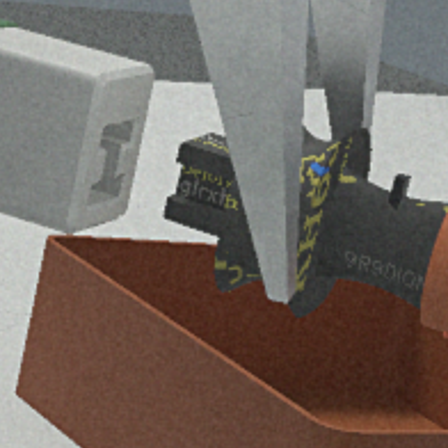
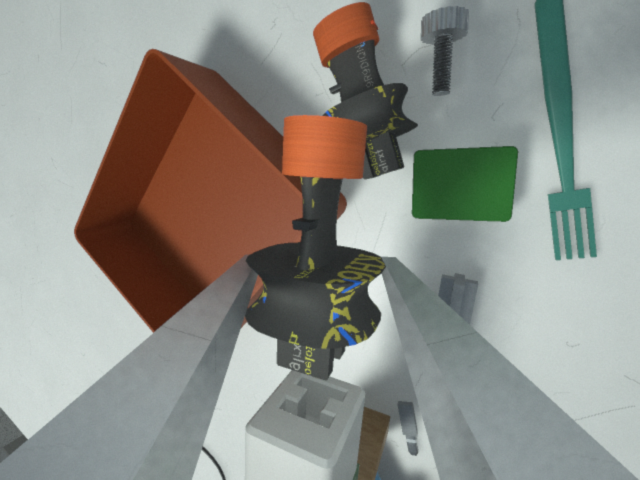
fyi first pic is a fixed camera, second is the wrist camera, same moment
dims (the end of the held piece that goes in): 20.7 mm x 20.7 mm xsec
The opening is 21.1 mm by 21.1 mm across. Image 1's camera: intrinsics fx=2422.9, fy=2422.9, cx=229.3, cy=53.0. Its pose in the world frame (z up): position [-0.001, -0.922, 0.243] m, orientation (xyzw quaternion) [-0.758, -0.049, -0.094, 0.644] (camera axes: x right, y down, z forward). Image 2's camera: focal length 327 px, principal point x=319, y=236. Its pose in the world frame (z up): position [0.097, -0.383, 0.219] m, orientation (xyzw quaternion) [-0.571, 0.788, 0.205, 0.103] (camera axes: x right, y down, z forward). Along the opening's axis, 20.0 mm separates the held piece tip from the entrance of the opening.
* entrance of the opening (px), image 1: x=113, y=164
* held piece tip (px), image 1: x=185, y=174
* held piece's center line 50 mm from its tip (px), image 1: x=364, y=232
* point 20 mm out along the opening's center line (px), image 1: x=182, y=184
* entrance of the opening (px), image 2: x=313, y=398
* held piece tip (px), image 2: x=312, y=359
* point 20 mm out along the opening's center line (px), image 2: x=316, y=356
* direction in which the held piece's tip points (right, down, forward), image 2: [-0.06, 0.98, 0.21]
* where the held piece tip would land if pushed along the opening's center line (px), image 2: x=309, y=401
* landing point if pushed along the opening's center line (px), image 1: x=116, y=154

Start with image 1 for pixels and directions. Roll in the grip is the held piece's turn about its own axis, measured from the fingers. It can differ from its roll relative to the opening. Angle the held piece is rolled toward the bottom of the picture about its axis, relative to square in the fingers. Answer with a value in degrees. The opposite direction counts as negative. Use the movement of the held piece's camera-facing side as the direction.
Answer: -22

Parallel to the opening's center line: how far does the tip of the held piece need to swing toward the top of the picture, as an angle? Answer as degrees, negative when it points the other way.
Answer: -2

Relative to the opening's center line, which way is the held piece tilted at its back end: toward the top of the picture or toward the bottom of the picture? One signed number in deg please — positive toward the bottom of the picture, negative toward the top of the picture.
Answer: +2

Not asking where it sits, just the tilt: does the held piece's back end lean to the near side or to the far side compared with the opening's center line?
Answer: far side

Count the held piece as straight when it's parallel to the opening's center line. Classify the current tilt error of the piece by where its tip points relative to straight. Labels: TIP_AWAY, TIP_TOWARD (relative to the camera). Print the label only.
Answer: TIP_TOWARD

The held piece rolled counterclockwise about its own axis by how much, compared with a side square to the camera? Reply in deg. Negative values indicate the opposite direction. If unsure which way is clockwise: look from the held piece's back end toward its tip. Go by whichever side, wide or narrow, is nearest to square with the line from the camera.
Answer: +14

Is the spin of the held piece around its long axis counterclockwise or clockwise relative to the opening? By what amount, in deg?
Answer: counterclockwise, 1°

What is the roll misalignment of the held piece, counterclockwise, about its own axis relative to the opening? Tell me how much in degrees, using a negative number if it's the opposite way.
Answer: +1
